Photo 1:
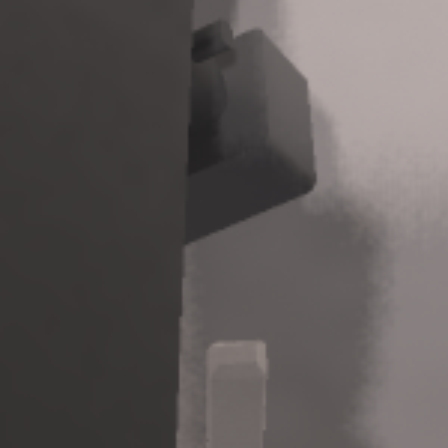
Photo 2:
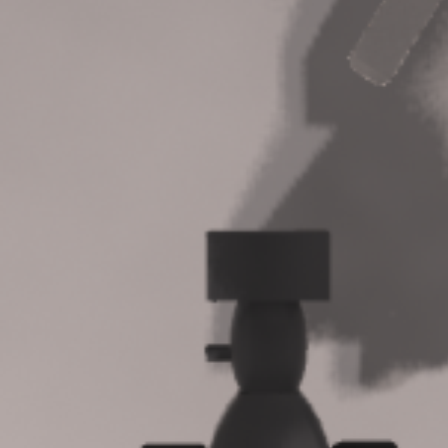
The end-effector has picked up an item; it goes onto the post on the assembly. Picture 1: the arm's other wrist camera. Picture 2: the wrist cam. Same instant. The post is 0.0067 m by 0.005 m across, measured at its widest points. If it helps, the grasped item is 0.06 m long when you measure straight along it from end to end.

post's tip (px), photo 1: (237, 353)
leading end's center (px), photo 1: (241, 161)
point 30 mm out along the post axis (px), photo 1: (242, 190)
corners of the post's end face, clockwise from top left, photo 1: (217, 344), (257, 341), (258, 363), (217, 366)
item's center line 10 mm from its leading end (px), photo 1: (190, 112)
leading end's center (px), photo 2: (267, 230)
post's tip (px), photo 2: (364, 76)
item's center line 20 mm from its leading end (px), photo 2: (268, 366)
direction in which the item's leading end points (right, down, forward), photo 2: [-0.01, -0.99, -0.15]
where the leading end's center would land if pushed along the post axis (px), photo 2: (359, 80)
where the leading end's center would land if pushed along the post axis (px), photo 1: (237, 296)
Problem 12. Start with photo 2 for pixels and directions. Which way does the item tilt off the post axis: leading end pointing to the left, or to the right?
left
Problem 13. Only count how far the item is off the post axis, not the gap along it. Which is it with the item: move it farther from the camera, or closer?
Move it closer to the camera, 7.8 mm.
